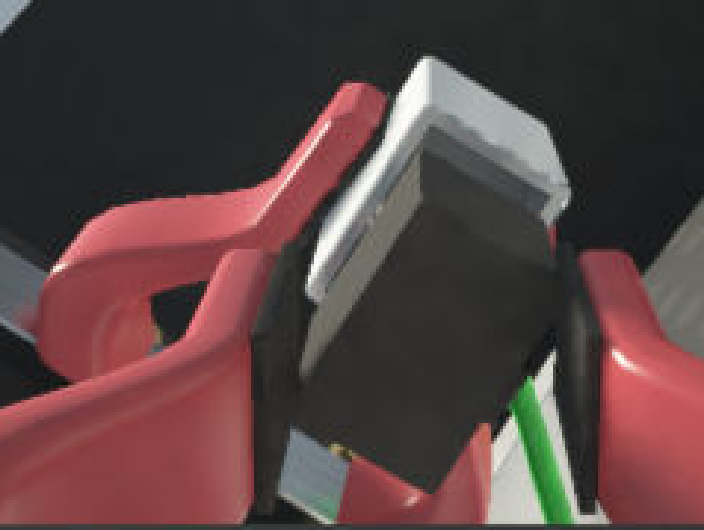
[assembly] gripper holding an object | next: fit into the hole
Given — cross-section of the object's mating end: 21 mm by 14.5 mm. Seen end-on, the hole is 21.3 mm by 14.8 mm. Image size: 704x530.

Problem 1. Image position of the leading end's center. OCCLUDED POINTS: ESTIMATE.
(427, 267)
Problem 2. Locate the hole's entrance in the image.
(437, 244)
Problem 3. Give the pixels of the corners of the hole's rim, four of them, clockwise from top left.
(430, 123), (552, 196), (444, 359), (324, 291)
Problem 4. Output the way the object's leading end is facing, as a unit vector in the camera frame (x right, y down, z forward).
[-0.01, -0.19, 0.98]
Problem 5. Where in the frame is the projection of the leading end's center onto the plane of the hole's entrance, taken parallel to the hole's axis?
(427, 251)
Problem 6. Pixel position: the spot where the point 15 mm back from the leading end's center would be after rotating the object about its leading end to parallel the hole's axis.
(427, 333)
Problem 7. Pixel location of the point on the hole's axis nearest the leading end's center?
(437, 260)
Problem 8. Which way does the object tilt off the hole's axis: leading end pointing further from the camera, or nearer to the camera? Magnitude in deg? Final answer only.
nearer, 0.1°
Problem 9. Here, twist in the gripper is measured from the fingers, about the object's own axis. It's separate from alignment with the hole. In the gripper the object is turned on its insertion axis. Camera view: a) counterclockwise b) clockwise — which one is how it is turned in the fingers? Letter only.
b
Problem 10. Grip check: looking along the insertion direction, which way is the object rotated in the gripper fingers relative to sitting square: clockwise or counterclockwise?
Clockwise
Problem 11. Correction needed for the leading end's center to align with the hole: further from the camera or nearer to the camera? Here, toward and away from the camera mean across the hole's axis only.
nearer
